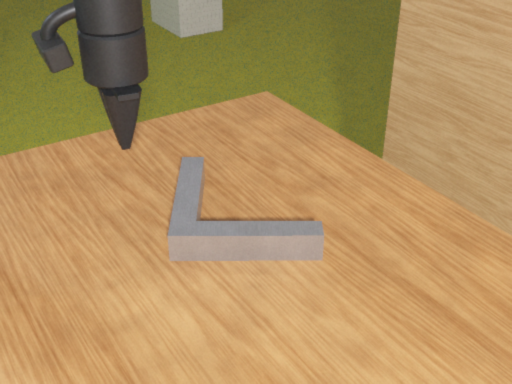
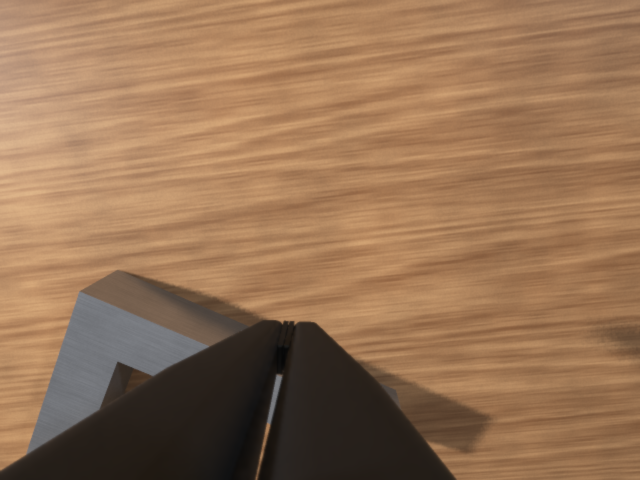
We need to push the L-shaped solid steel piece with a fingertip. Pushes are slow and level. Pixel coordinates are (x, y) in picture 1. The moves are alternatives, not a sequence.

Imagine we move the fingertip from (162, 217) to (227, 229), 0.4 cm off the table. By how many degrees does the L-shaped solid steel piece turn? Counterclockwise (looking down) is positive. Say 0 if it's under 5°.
0

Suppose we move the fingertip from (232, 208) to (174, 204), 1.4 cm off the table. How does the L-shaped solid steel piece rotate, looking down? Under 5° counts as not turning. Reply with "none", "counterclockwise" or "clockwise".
counterclockwise

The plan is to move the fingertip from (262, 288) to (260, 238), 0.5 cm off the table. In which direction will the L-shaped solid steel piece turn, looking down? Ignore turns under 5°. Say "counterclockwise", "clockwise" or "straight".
counterclockwise

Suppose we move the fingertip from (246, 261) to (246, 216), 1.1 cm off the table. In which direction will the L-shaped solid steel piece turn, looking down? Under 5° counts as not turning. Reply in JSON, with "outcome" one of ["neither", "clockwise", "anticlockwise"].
{"outcome": "anticlockwise"}

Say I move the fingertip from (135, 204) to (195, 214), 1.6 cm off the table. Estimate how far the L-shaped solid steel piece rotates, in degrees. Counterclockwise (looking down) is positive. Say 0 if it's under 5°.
0
